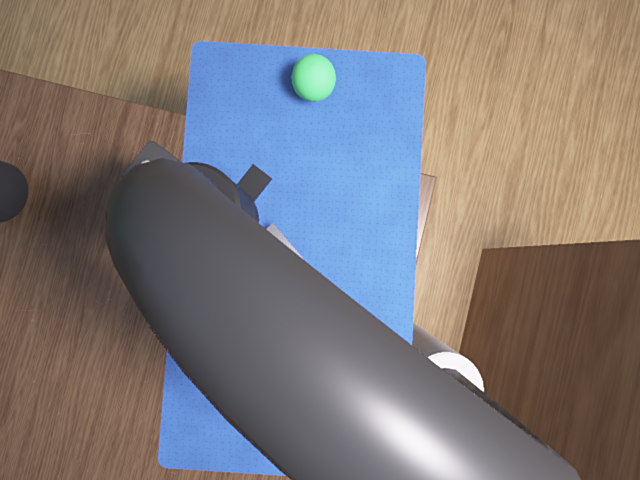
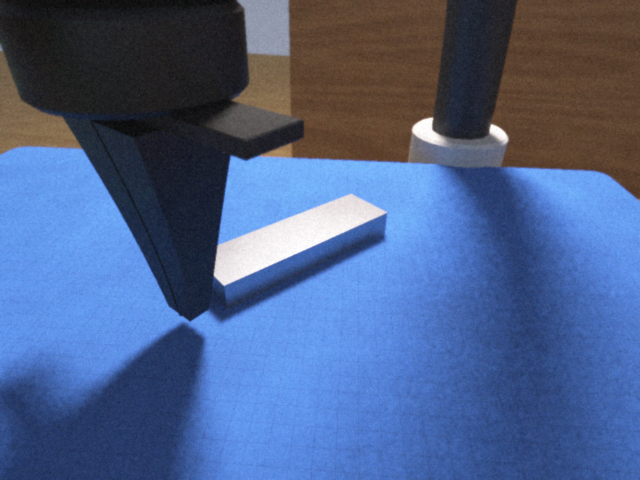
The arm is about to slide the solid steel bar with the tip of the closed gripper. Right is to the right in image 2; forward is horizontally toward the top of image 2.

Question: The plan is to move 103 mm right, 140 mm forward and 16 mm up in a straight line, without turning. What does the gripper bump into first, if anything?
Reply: The solid steel bar
